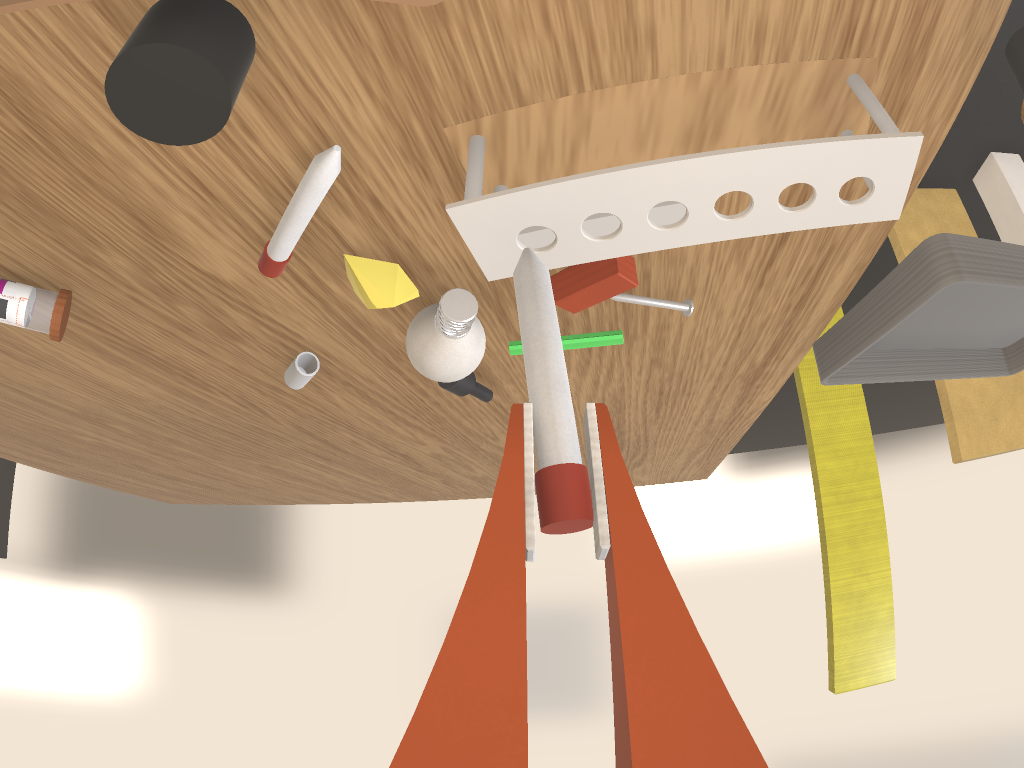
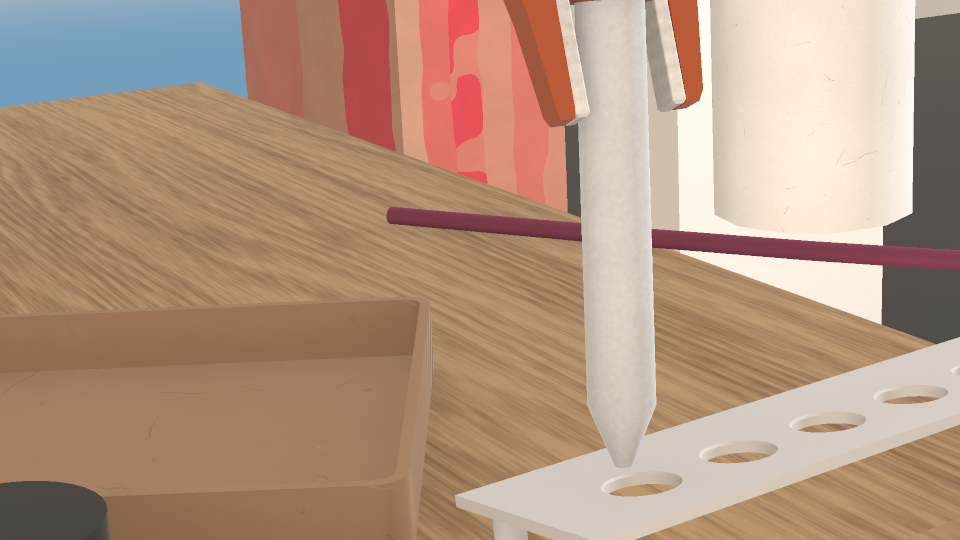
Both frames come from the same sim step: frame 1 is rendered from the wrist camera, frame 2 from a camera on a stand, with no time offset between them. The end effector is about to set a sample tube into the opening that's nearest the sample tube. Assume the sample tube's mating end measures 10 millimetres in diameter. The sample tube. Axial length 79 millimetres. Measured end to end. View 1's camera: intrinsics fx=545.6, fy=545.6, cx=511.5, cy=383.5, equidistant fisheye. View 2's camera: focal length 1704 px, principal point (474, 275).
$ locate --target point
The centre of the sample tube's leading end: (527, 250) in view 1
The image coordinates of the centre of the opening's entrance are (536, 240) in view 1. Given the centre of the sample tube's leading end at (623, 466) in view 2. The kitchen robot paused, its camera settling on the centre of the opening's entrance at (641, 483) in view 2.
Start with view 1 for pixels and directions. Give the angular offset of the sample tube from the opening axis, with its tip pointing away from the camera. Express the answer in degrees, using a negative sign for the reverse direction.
+2
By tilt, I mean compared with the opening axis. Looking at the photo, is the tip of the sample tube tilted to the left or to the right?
To the left.
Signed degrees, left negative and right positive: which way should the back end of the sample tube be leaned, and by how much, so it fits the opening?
-6°
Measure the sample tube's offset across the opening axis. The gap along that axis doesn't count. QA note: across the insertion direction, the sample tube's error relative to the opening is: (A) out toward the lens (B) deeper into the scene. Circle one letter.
B
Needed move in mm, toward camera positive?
0.7 mm
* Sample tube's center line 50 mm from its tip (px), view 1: (551, 405)
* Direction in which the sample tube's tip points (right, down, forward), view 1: [-0.10, -0.86, 0.49]
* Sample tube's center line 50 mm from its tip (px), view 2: (613, 121)
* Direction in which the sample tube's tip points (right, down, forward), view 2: [0.04, 1.00, 0.09]
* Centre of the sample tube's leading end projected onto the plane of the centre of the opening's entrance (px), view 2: (626, 488)
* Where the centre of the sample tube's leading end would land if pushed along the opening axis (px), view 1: (527, 241)
